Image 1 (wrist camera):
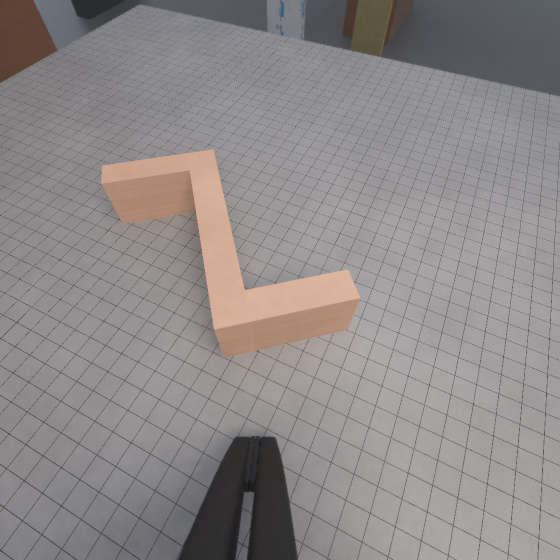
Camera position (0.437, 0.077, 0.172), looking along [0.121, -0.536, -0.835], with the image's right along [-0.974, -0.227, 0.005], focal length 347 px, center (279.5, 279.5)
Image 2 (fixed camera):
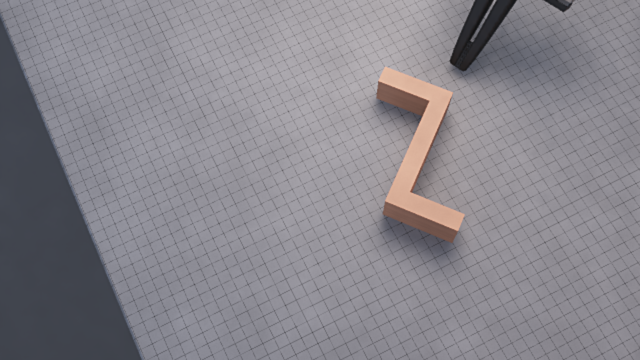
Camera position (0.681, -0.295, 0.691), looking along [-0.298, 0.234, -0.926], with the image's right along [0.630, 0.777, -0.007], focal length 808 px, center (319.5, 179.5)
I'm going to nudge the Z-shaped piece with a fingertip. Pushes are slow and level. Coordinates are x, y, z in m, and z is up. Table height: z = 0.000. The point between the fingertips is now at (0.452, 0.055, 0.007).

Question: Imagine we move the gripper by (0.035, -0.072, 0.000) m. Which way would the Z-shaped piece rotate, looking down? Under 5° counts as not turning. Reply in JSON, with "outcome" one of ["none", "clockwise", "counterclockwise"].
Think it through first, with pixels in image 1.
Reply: The push goes from (255, 440) to (229, 288).
In image 1, it goes mostly up.
The center of mass is at (218, 243). Projected to the push's height, it's at (220, 254).
The push's line passes through the center of mass.
Pushing up, through the center of mass, slides it with almost no turn.
Answer: {"outcome": "none"}
